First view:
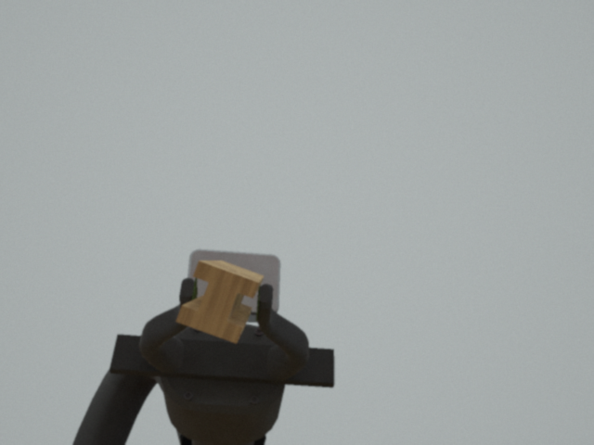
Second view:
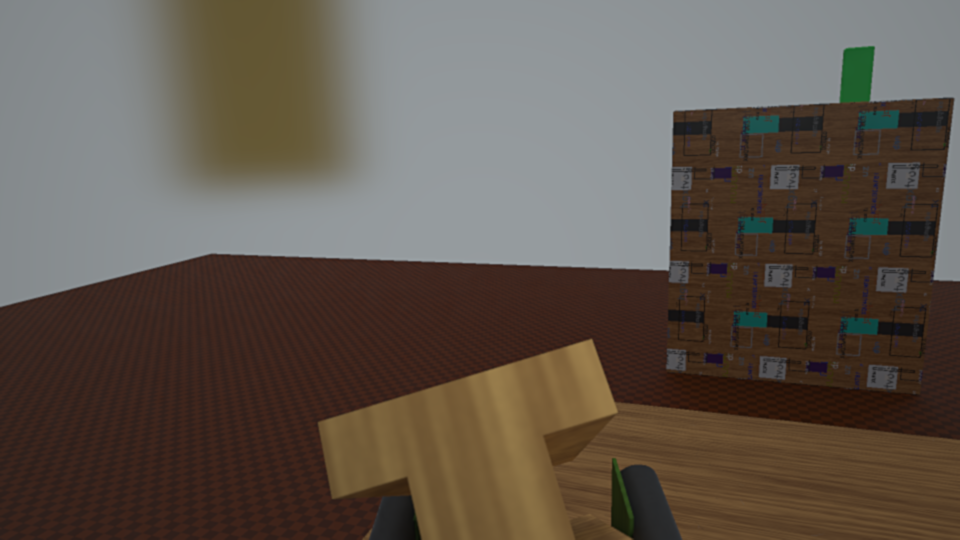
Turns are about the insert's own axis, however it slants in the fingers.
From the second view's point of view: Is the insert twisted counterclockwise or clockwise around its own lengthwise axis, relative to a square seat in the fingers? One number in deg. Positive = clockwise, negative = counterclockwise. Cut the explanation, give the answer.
-15

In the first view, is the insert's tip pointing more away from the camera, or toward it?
Toward

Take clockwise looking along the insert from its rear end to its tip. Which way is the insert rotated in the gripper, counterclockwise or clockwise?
Counterclockwise

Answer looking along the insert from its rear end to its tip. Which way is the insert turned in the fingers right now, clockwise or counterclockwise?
Counterclockwise

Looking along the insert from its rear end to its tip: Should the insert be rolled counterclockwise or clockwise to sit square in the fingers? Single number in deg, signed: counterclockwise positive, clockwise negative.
-15
